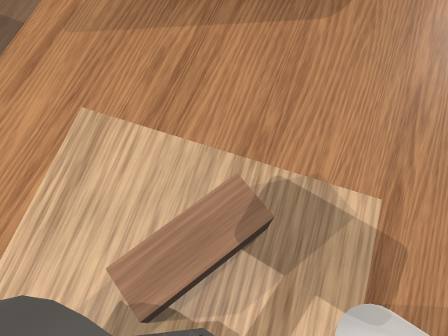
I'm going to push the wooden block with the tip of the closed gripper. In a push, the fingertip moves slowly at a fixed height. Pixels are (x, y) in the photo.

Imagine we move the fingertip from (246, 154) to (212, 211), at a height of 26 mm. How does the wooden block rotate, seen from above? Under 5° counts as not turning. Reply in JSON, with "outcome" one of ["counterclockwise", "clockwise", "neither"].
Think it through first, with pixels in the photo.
In the photo, it goes mostly down.
The center of mass is at (192, 247).
The push's line passes through the center of mass.
Pushing down, through the center of mass, slides it with almost no turn.
Answer: {"outcome": "neither"}
